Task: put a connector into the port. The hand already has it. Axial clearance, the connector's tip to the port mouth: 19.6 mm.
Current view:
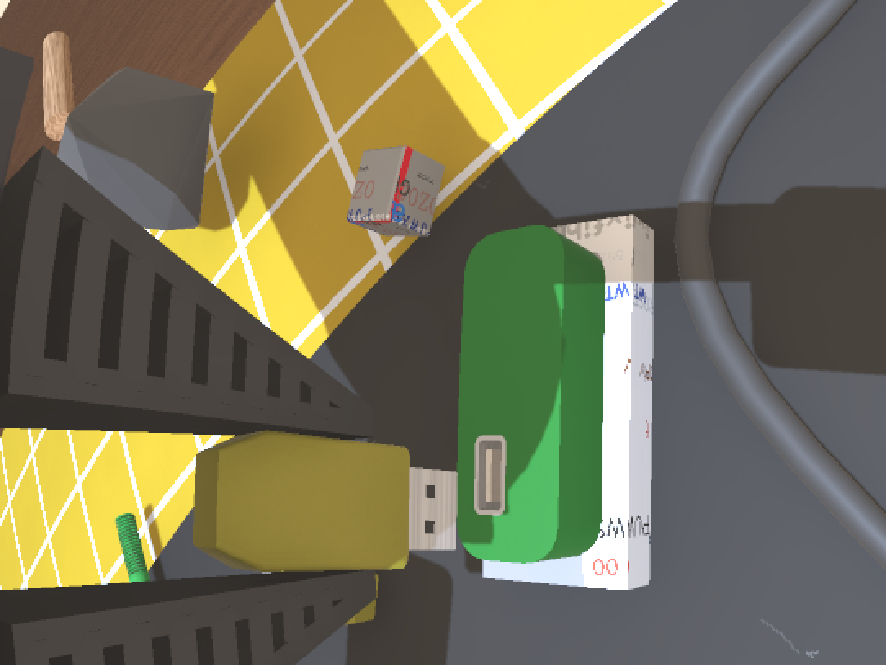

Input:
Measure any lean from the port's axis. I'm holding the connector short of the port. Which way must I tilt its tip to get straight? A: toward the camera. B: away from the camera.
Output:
B

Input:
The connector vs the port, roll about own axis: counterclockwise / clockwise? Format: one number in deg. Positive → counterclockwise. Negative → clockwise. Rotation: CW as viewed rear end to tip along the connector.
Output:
2

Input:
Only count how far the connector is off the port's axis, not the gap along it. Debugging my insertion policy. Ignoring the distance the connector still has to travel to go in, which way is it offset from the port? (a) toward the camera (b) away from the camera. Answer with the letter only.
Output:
a

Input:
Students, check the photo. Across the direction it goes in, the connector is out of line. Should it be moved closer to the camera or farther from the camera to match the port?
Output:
Farther

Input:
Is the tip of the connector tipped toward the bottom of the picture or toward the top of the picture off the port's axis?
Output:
Down

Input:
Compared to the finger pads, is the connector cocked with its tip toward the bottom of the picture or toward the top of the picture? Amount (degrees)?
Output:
3° down
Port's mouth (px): [489, 475]
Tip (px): [447, 510]
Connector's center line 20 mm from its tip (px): [342, 505]
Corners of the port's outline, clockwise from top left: [479, 440], [502, 440], [500, 510], [478, 509]
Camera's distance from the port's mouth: 13.7 cm
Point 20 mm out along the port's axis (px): [417, 472]
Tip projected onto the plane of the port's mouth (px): [517, 508]
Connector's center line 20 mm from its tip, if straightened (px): [355, 513]
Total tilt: 9°
